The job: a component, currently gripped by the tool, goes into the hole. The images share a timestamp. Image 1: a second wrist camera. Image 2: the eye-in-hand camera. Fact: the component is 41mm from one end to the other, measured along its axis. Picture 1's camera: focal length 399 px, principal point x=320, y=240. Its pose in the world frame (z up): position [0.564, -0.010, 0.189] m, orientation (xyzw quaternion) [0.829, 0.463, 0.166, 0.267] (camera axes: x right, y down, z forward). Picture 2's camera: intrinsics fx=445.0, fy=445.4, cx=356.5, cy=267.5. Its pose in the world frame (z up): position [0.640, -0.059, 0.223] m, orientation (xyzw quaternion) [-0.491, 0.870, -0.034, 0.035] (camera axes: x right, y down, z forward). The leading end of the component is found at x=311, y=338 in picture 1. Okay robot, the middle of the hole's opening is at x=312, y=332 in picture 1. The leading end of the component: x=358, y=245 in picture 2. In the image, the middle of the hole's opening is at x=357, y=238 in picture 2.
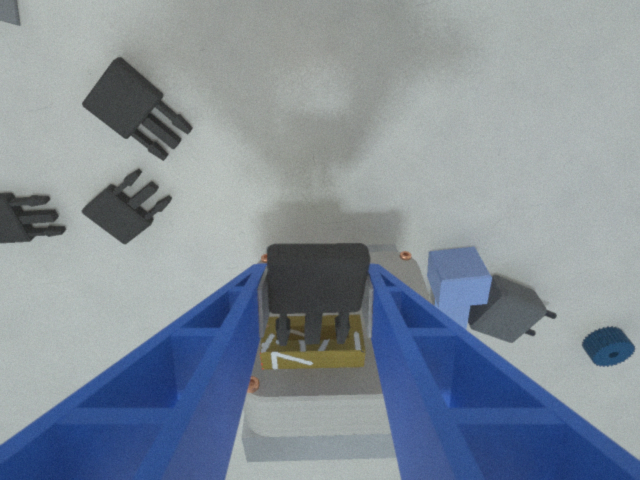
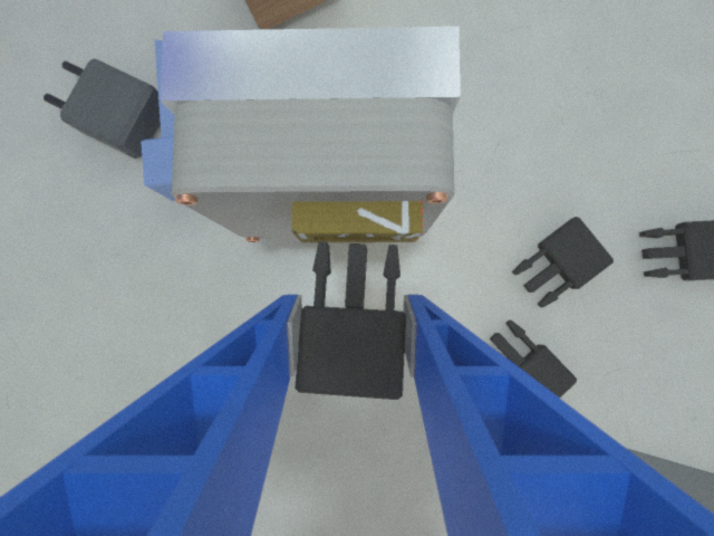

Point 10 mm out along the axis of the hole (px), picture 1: x=312, y=313
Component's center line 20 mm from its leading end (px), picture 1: x=314, y=300
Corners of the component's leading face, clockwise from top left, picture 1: x=279, y=332, x=342, y=330, x=344, y=344, x=279, y=346
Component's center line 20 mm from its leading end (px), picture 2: x=353, y=316
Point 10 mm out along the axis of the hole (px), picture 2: x=357, y=272
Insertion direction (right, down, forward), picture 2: [0.00, -1.00, 0.09]
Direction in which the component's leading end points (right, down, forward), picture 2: [0.06, -0.98, 0.17]
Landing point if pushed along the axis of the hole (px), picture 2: x=358, y=235
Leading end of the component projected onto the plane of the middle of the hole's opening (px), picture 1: x=311, y=343

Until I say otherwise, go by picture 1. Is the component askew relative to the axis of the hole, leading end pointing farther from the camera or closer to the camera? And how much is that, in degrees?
5° farther

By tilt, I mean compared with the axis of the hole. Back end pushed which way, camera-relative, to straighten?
Away from the camera.

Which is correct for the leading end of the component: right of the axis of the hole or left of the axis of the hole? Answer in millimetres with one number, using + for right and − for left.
-0.3

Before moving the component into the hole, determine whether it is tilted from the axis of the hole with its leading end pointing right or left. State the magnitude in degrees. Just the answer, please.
4° left

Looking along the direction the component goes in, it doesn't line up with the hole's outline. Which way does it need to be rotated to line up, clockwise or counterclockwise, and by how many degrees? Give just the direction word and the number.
clockwise 3

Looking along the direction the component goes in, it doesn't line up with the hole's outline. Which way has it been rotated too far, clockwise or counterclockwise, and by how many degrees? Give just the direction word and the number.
counterclockwise 3

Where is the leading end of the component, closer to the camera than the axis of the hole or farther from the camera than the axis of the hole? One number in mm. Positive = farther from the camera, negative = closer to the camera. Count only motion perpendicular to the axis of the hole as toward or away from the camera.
-4.9

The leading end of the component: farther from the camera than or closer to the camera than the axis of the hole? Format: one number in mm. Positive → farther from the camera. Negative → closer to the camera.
-4.9

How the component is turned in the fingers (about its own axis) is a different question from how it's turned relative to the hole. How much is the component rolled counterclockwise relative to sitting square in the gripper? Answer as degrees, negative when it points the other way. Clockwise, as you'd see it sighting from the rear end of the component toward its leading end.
+5

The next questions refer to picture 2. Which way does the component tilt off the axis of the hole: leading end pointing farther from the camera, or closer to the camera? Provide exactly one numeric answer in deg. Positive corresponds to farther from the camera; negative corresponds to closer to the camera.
+5

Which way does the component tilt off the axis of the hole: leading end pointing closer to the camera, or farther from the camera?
Farther
